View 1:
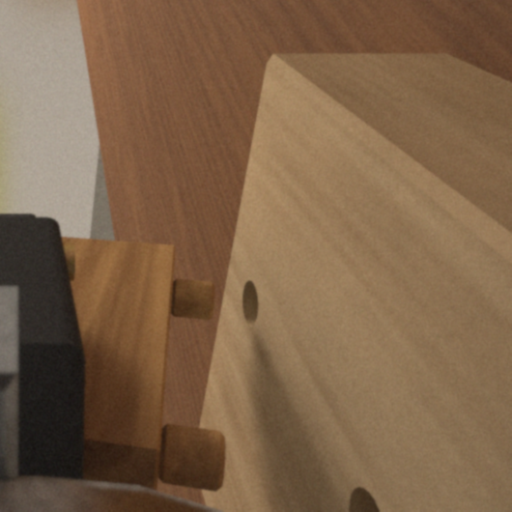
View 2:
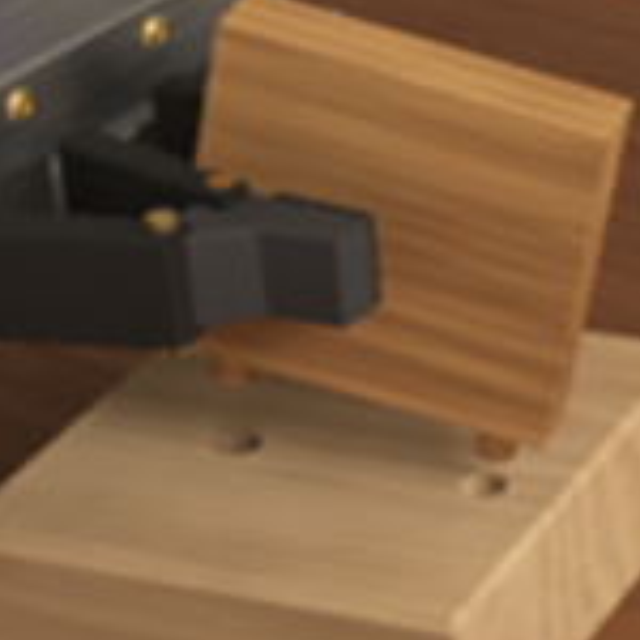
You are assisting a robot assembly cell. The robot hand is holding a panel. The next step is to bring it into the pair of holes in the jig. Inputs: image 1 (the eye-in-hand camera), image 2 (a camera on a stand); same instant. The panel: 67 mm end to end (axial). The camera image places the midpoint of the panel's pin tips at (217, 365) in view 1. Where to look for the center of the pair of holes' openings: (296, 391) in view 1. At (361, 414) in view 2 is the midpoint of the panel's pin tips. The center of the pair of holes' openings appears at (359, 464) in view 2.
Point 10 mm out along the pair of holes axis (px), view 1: (230, 391)
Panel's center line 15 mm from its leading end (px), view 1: (119, 353)
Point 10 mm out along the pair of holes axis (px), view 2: (353, 413)
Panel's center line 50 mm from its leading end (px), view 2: (409, 154)
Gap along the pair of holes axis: 11.6 mm
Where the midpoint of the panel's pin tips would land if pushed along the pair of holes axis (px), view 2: (368, 474)
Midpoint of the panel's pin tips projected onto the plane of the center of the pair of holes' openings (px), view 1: (292, 365)

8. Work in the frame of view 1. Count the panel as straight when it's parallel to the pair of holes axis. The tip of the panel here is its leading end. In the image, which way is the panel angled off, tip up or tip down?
Tip down

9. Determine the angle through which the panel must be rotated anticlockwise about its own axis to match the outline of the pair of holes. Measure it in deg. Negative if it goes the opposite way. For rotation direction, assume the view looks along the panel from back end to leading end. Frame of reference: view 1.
-9

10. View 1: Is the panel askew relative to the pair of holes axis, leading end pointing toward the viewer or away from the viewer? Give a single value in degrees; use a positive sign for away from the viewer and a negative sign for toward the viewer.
-12

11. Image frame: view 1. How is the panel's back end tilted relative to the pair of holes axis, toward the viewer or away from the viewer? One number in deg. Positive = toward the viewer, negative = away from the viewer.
-12

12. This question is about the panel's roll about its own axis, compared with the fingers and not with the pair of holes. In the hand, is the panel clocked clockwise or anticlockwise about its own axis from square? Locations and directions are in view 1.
Anticlockwise

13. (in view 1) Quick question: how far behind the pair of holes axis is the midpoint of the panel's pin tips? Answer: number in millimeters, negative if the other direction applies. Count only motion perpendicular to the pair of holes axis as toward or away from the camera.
+0.5
